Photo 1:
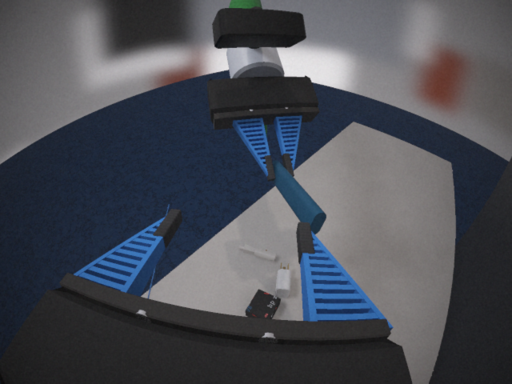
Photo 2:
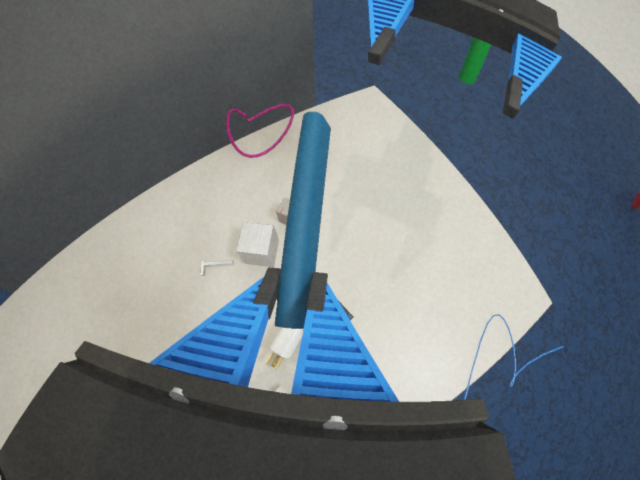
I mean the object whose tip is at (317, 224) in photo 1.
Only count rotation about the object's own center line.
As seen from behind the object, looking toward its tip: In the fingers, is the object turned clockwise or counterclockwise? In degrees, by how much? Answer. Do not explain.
21 degrees counterclockwise
